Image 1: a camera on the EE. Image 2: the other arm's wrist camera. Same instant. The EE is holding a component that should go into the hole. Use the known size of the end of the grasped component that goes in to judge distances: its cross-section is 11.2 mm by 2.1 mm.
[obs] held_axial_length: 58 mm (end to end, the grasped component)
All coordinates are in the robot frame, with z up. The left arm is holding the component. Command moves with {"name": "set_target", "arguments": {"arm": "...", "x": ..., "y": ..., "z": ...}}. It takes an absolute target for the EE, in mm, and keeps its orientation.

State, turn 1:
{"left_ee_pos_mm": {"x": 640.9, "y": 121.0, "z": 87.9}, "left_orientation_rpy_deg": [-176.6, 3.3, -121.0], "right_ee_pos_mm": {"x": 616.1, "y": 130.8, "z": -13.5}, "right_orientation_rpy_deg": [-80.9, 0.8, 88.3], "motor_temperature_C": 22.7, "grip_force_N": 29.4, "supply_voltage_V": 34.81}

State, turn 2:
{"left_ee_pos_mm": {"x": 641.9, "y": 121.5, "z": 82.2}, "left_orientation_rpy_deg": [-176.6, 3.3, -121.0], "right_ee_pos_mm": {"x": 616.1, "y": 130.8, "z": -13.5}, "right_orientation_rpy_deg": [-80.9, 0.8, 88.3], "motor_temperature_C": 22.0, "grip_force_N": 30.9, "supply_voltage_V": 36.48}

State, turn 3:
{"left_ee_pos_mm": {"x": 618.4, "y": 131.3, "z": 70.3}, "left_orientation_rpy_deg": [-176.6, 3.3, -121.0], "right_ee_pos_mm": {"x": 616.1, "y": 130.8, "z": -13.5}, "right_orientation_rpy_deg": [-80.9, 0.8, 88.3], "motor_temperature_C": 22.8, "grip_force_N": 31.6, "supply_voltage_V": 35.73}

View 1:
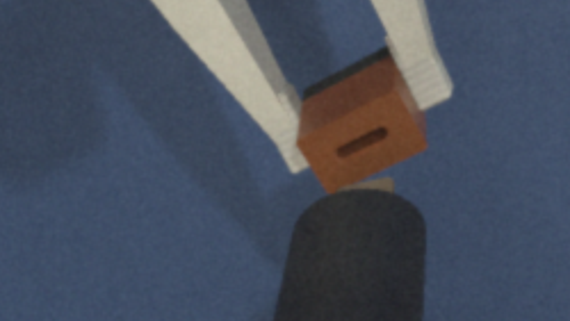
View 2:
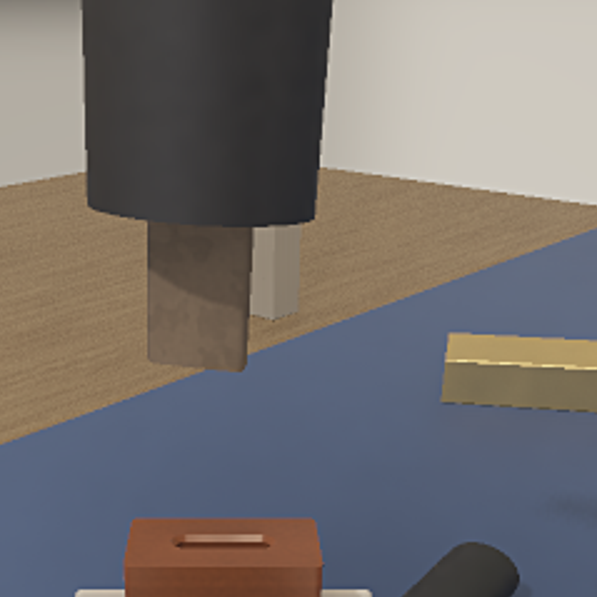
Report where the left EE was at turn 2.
{"x": 641.9, "y": 121.5, "z": 82.2}
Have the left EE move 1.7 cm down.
{"name": "set_target", "arguments": {"arm": "left", "x": 618.4, "y": 131.3, "z": 53.3}}
